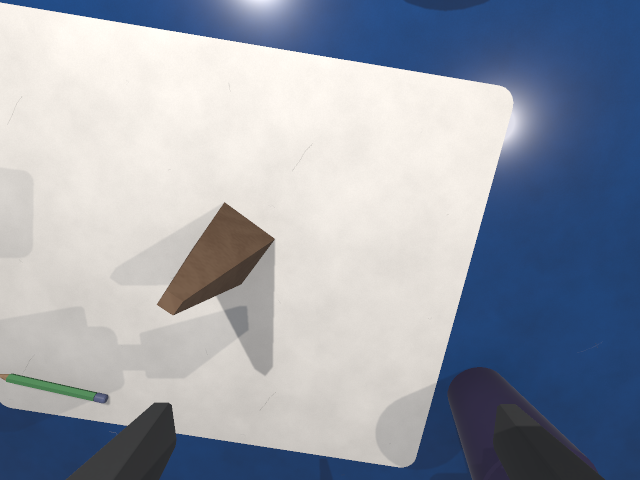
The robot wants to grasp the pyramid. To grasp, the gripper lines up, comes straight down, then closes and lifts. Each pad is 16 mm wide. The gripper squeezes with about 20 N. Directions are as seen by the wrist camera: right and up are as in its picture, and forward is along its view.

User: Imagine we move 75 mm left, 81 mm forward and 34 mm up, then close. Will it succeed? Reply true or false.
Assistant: true
